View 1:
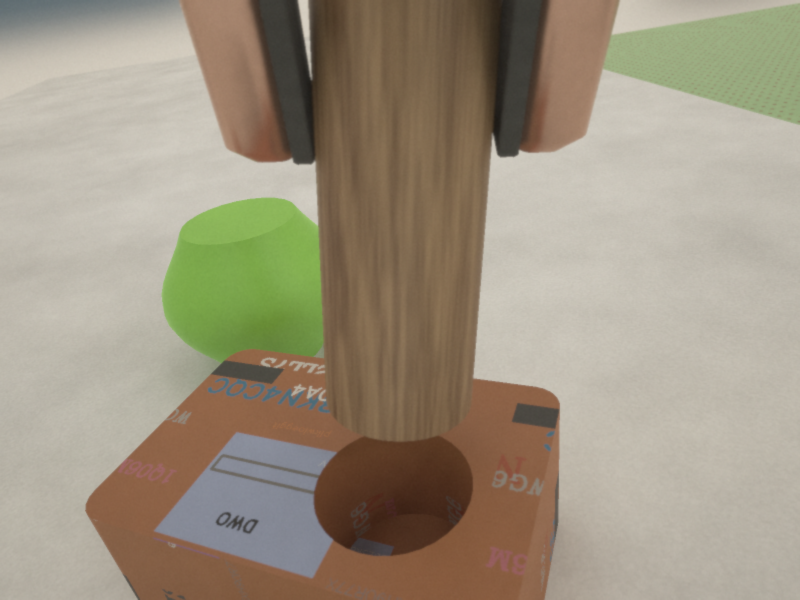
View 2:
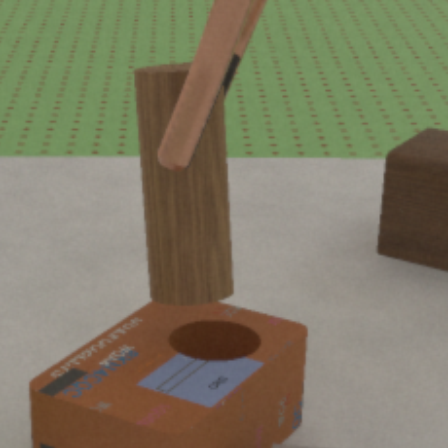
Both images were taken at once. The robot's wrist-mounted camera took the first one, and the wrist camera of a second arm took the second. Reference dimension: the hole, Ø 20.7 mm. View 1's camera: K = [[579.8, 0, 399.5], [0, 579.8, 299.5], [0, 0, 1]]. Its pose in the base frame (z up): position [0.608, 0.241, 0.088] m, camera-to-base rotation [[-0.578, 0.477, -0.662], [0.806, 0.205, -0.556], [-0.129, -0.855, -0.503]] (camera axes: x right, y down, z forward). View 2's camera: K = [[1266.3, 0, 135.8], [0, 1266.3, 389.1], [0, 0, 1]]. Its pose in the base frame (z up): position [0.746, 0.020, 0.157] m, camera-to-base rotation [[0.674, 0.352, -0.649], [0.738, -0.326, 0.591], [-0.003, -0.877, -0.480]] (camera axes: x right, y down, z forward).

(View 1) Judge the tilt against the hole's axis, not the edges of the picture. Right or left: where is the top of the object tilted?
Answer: right
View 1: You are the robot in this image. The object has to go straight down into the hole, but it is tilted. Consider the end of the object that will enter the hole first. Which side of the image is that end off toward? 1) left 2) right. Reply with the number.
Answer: 1
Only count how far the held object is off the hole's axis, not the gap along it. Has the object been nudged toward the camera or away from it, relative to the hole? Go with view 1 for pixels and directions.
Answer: Away from it
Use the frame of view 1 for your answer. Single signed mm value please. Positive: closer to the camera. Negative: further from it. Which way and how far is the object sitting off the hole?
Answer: -5.4
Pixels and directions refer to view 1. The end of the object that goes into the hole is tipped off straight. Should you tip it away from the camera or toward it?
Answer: away
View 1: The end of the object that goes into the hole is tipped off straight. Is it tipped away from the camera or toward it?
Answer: toward
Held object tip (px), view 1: (398, 395)
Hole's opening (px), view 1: (392, 484)
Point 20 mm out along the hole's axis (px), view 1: (368, 360)
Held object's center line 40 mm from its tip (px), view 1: (404, 58)
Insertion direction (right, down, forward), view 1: [0.13, 0.85, 0.50]
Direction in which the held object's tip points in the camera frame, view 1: [-0.01, 0.91, 0.42]
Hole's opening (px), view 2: (214, 340)
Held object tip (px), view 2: (191, 293)
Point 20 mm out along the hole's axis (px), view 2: (217, 257)
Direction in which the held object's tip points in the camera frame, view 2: [0.07, 0.94, 0.33]
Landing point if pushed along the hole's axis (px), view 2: (191, 333)
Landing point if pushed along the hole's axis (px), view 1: (408, 450)
